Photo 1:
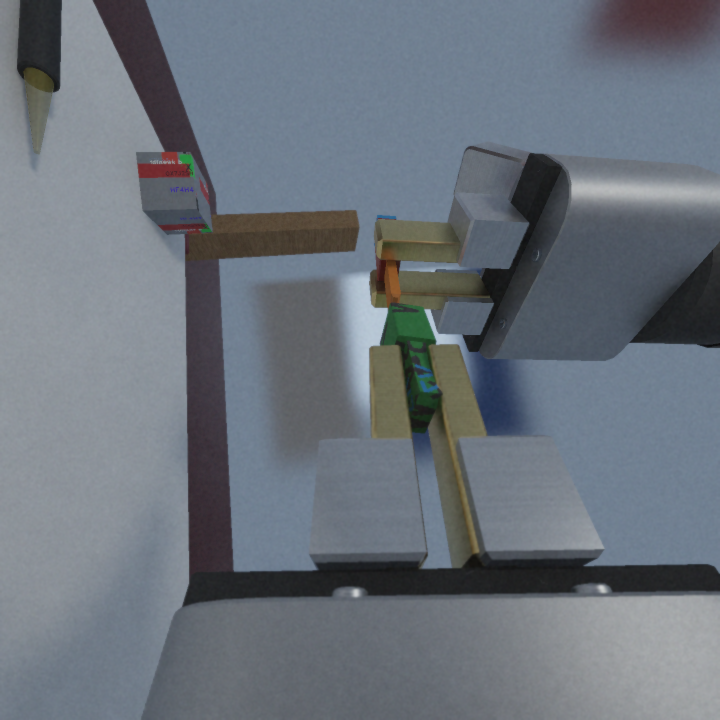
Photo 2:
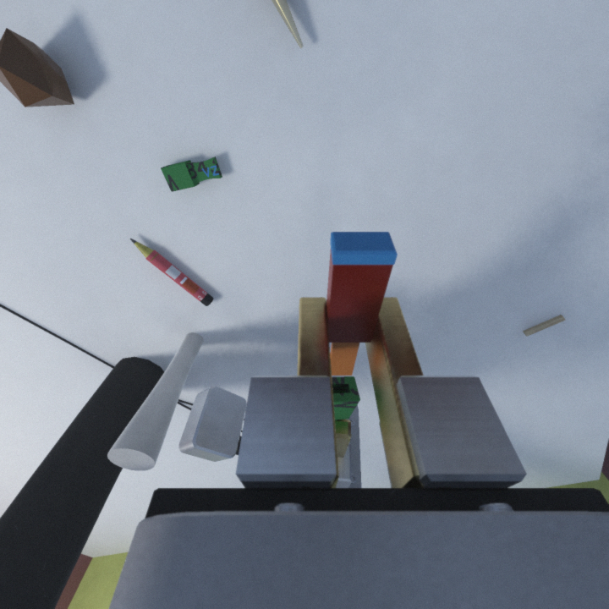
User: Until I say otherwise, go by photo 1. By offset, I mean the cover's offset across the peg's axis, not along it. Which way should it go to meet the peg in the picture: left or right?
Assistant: Left
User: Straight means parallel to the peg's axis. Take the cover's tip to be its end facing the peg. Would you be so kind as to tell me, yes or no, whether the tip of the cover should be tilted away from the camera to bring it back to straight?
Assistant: No
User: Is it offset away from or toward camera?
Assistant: Away
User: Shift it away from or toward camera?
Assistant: Toward
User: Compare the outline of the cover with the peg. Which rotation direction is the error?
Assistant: Clockwise
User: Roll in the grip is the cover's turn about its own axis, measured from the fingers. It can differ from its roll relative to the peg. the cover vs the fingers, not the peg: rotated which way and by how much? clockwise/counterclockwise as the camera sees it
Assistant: clockwise, 11°
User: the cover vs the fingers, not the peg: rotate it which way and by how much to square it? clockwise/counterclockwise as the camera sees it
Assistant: counterclockwise, 11°
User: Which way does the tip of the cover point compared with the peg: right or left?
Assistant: Left
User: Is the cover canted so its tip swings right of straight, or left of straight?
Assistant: Left
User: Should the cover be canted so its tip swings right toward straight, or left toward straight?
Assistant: Right
